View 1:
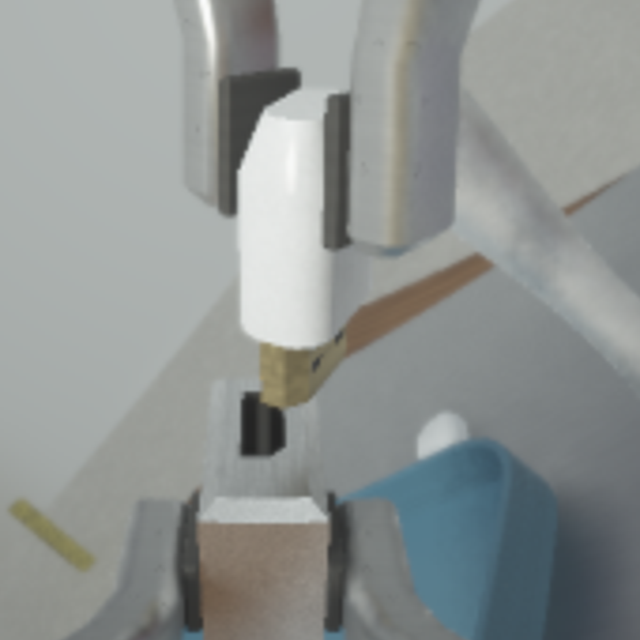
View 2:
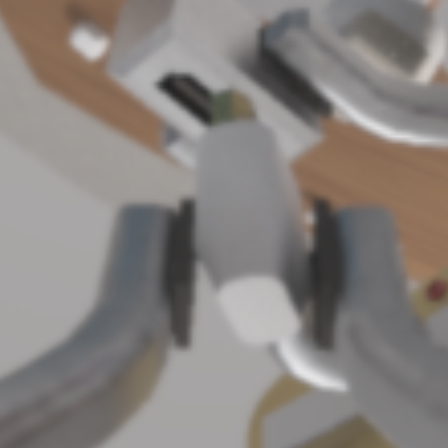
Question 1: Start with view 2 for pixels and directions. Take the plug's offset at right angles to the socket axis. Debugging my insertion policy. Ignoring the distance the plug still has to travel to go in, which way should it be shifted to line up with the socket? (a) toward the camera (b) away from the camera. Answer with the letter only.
b

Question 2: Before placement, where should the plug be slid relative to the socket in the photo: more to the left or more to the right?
It should be slid more to the left.

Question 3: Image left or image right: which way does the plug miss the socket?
Image right

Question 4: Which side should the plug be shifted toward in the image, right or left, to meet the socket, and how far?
Left, 5.2 mm

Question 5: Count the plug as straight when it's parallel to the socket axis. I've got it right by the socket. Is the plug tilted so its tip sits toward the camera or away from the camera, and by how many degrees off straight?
Tip toward the camera, 3°

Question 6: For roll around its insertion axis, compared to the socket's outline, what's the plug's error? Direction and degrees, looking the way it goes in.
Clockwise 28°

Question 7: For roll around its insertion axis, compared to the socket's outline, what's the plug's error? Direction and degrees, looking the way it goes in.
Clockwise 28°

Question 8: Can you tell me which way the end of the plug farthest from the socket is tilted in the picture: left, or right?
Right

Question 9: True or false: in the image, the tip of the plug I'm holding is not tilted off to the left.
False
